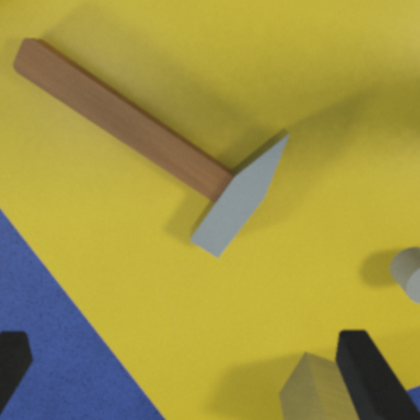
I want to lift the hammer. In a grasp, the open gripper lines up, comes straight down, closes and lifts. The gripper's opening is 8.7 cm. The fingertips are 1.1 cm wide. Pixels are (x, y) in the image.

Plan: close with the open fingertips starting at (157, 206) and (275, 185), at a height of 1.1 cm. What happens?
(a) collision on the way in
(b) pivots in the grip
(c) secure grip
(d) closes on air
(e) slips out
c
